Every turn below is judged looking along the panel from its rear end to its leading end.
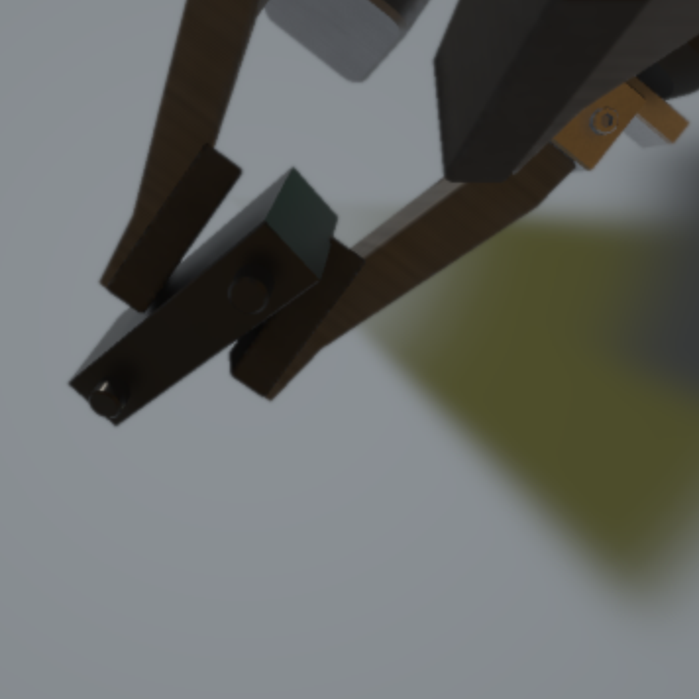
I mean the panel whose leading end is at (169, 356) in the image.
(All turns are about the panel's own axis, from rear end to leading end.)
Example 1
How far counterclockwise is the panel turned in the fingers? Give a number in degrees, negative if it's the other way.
12
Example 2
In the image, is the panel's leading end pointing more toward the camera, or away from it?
Toward
